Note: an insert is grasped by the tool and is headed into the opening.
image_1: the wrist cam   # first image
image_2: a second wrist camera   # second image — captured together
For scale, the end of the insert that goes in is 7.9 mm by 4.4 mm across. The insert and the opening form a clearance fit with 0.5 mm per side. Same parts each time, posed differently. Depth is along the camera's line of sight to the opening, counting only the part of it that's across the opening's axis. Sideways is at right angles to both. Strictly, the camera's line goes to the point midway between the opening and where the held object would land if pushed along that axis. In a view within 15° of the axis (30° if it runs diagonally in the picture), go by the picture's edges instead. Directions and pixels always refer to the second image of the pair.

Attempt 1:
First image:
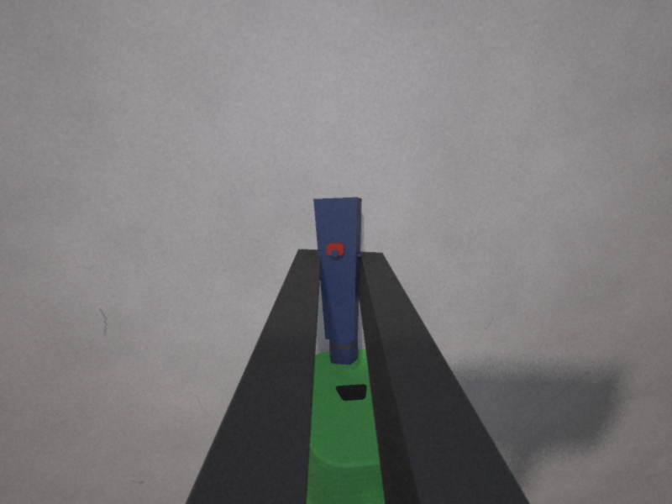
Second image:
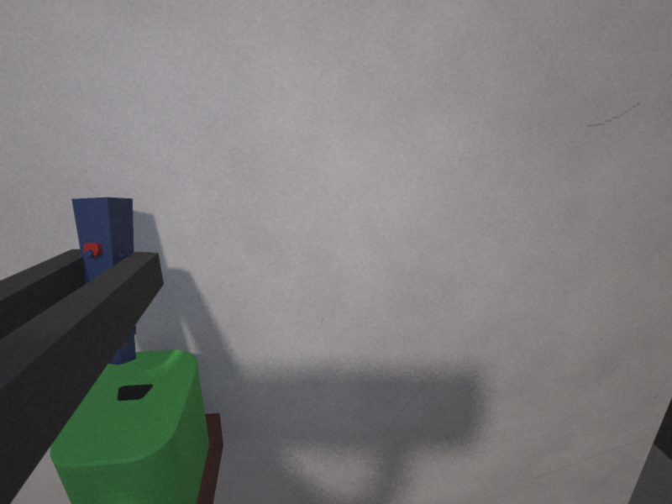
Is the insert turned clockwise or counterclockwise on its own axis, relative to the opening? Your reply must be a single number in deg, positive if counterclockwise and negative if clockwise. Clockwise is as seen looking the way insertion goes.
-22
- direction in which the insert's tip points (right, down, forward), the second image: [0.03, 0.99, 0.10]

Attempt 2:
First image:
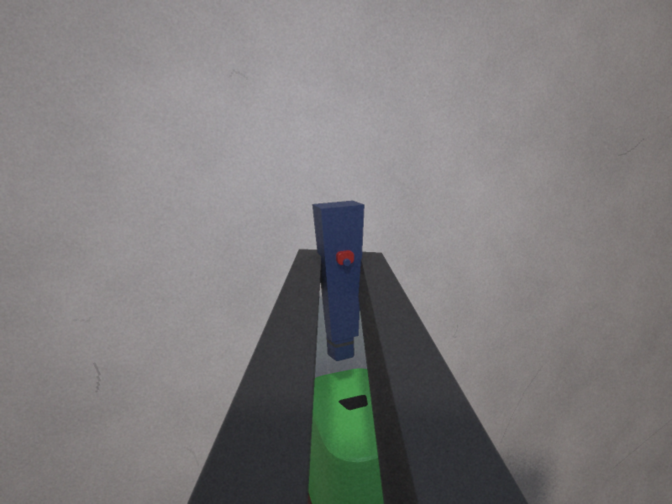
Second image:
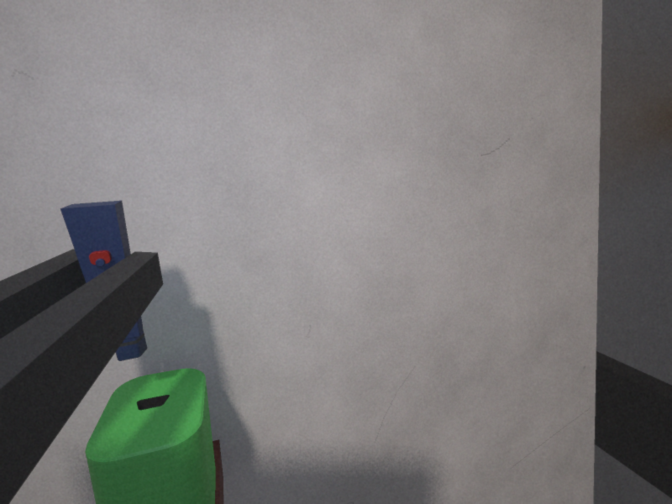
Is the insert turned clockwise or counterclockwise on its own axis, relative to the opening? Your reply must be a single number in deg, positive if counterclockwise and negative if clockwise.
+1
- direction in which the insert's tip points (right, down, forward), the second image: [0.03, 0.95, 0.30]

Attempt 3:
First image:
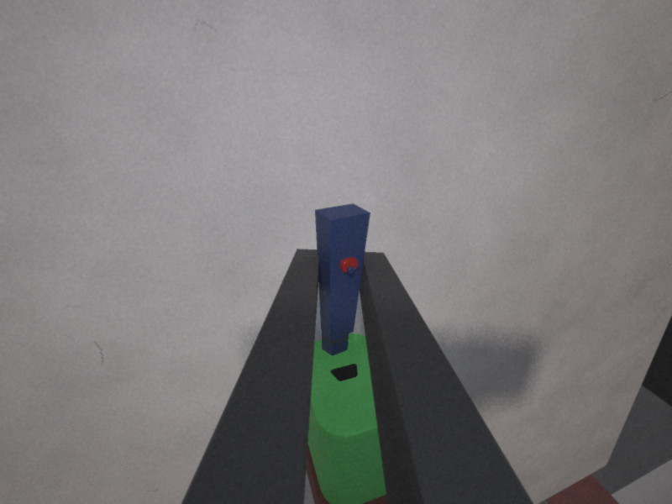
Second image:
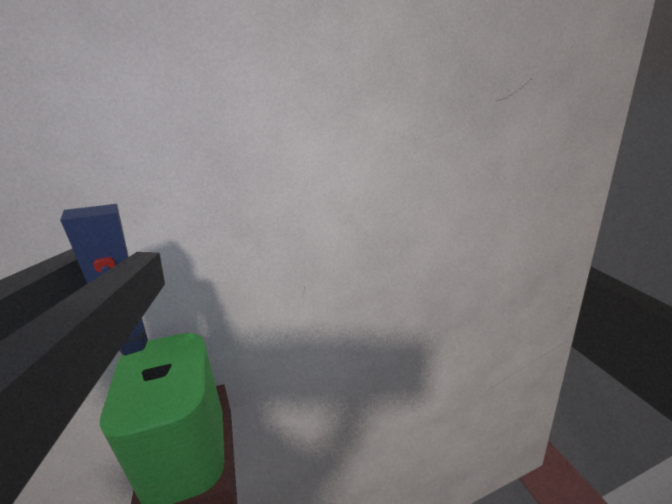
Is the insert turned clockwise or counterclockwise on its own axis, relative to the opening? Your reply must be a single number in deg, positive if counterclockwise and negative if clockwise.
+12
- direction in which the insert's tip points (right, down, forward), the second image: [-0.03, 0.89, 0.45]
